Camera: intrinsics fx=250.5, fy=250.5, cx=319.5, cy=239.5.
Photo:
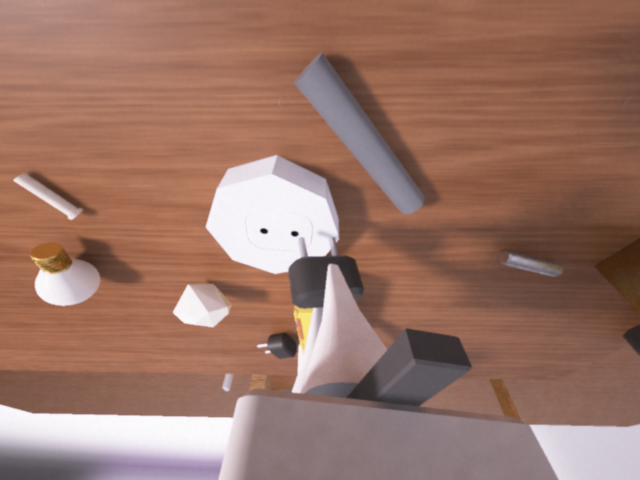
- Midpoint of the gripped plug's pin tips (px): [316, 238]
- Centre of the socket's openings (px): [279, 232]
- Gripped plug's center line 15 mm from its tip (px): [321, 260]
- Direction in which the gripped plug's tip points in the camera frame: [-0.18, -0.83, 0.53]
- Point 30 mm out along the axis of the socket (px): [271, 270]
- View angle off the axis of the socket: 44 degrees
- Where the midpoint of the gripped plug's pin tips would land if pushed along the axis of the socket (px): [317, 230]
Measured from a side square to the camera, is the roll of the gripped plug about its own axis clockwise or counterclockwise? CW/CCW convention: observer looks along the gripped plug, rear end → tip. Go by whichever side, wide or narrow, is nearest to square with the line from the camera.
Clockwise
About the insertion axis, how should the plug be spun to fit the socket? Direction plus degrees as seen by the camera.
CCW 9°
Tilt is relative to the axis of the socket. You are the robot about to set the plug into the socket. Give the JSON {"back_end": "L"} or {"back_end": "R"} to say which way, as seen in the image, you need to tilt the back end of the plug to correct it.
{"back_end": "L"}
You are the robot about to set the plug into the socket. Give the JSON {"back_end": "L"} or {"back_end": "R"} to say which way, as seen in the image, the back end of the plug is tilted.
{"back_end": "R"}
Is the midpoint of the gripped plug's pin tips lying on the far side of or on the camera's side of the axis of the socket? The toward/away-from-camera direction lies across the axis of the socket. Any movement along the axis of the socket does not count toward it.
Camera's side
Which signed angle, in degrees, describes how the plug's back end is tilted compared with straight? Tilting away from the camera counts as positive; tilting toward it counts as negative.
+11°
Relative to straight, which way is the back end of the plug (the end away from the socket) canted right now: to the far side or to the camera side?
Far side
